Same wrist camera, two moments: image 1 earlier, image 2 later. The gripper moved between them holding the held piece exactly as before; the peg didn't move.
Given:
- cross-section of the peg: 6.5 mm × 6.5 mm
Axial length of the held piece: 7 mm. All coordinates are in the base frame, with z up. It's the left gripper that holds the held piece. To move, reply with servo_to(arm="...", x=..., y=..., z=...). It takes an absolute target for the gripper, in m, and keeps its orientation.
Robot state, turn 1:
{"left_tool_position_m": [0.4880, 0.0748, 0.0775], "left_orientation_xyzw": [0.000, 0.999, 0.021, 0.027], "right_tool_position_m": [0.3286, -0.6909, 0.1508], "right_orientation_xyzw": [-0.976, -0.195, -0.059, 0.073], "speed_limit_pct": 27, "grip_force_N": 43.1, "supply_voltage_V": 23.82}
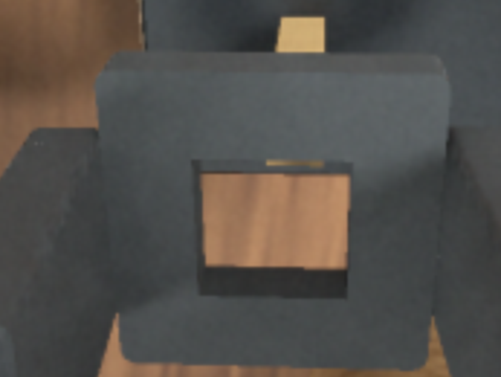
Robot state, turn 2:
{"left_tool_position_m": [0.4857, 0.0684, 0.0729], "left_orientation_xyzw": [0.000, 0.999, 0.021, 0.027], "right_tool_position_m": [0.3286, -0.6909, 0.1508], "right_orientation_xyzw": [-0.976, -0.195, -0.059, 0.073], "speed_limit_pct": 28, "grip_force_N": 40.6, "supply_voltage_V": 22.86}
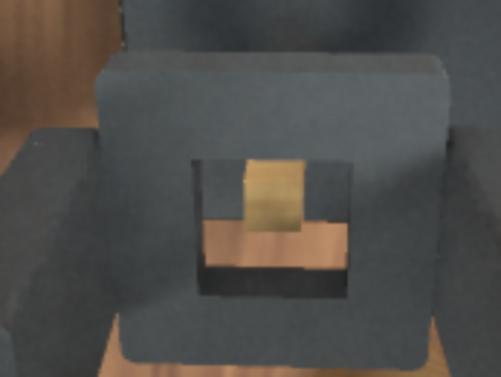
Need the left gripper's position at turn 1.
[0.4880, 0.0748, 0.0775]

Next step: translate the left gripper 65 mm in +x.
servo_to(arm="left", x=0.5507, y=0.0684, z=0.0729)
